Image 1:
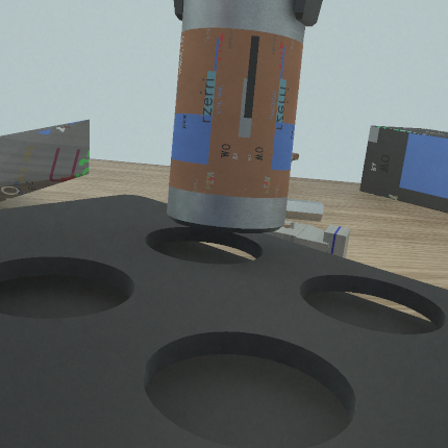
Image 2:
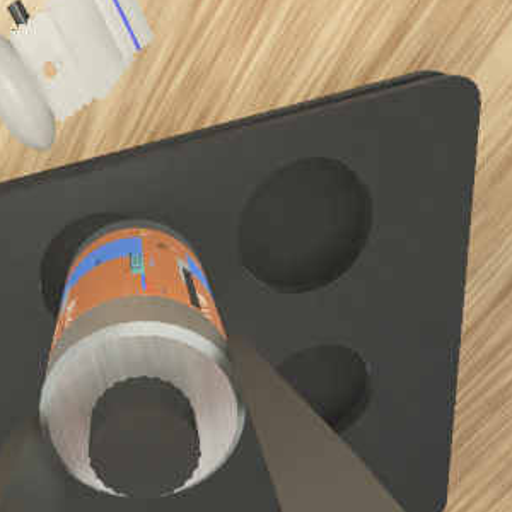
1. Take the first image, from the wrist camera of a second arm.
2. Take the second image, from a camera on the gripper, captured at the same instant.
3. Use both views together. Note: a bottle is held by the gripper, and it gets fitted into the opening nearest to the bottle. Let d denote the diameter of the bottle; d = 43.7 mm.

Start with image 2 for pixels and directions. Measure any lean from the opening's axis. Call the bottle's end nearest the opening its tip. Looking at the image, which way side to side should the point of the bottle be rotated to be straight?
Left
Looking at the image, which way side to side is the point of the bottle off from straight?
Right
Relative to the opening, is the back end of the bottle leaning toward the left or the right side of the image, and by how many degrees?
Toward the left side, 4.6 degrees
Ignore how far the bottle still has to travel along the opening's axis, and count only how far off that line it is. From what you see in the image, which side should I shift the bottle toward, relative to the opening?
The left
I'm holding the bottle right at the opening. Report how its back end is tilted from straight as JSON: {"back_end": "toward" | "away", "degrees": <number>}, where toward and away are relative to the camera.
{"back_end": "toward", "degrees": 3.4}
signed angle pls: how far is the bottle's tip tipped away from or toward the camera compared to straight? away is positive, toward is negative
+3.4°
